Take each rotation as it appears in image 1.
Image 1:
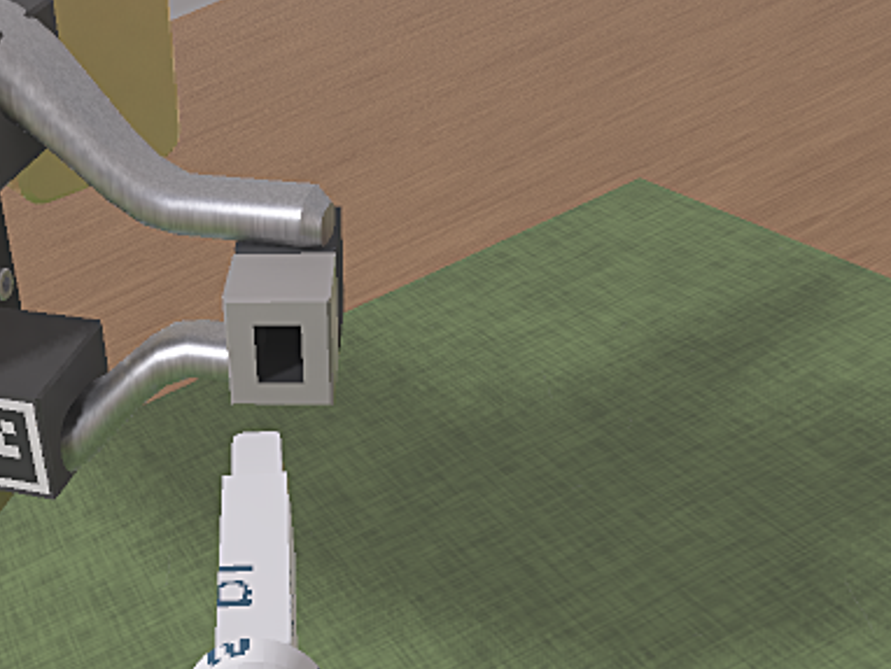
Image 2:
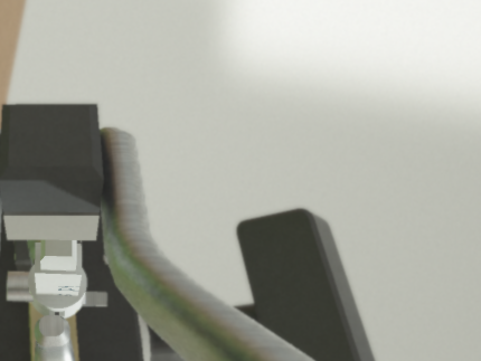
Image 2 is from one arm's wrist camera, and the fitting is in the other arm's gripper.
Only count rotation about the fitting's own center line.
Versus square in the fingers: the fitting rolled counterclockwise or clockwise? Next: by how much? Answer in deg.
5° counterclockwise

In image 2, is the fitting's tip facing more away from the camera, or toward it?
toward
